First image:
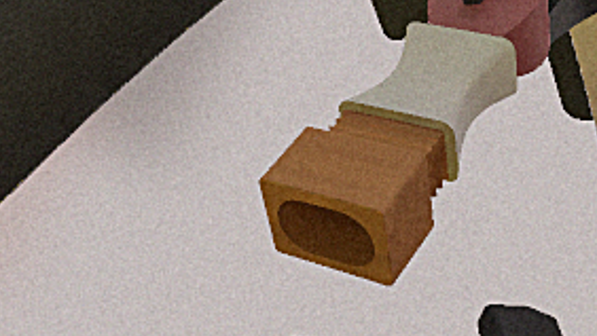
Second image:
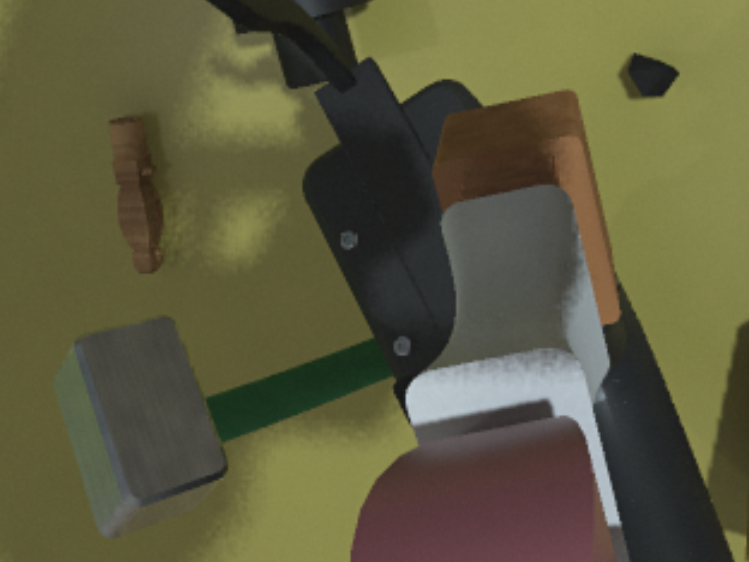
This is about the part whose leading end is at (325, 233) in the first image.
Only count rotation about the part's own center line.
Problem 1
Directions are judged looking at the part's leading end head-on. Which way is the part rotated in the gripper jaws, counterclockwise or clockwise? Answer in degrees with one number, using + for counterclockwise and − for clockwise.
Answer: -14

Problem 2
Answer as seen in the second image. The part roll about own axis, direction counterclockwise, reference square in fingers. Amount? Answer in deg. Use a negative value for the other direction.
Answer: 14
